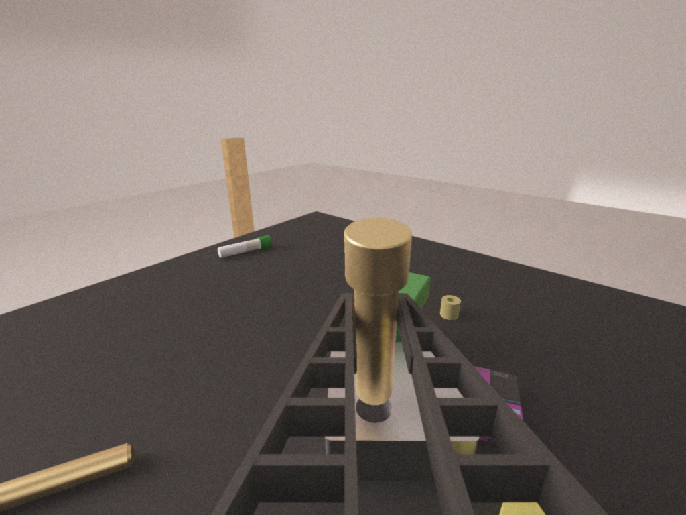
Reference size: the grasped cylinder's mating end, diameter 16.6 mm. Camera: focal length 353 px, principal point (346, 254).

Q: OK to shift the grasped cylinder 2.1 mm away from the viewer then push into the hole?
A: No. That move goes the wrong way. Tilt the grasped cylinder's upper end 7° away from the viewer, pivoting on its leading end. Shift the grasped cylinder 2.1 mm toward the viewer. Then slide it straight in.
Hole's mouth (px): (373, 407)
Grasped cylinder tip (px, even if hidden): (373, 392)
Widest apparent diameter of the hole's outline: 37 px
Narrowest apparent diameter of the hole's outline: 29 px
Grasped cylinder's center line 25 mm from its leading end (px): (374, 353)
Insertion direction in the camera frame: [0.00, 0.91, 0.41]
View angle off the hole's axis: 43°
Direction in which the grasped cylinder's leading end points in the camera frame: [0.02, 0.86, 0.51]
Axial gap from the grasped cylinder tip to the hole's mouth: 7.3 mm
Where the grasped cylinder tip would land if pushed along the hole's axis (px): (373, 403)
